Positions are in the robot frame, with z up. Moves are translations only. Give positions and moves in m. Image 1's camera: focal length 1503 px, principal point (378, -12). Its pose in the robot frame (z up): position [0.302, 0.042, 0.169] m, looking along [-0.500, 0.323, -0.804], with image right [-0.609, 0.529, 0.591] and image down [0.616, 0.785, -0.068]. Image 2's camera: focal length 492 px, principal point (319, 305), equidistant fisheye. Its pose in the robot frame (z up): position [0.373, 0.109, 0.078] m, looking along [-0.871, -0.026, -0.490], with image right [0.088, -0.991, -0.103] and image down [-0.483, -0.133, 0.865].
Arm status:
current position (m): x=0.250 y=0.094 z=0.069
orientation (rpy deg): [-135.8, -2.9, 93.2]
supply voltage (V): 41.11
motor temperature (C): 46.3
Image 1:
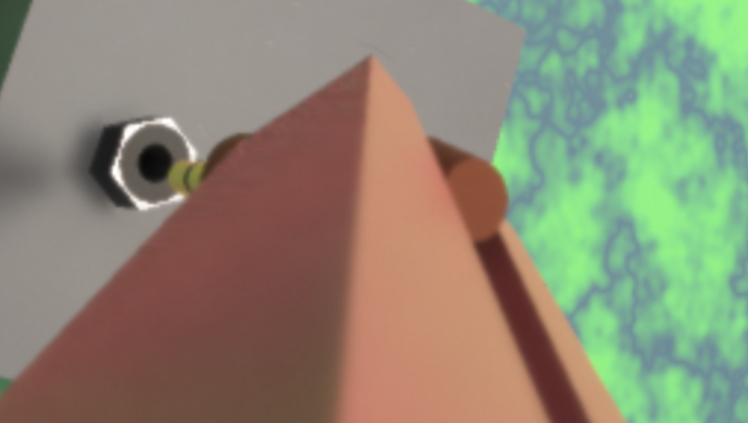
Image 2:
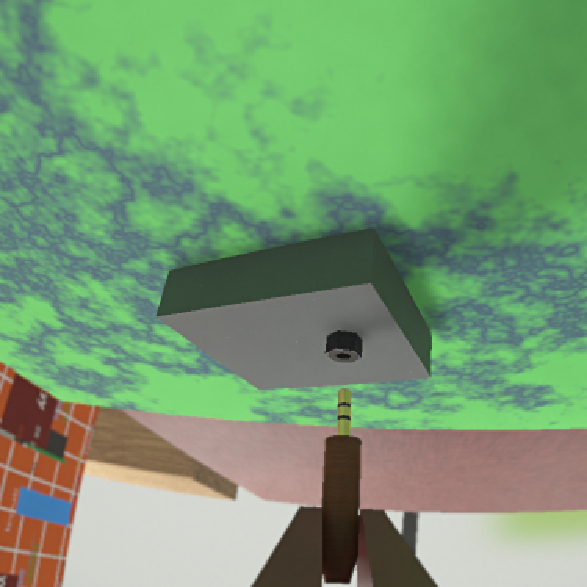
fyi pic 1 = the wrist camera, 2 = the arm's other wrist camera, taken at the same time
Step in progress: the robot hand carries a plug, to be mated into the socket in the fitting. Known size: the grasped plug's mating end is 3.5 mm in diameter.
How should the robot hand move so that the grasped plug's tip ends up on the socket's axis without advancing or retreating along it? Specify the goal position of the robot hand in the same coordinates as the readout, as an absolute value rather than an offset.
x=0.247 y=0.095 z=0.069

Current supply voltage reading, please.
41.11 V

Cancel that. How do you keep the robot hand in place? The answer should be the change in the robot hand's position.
x=0.000 y=0.000 z=0.000
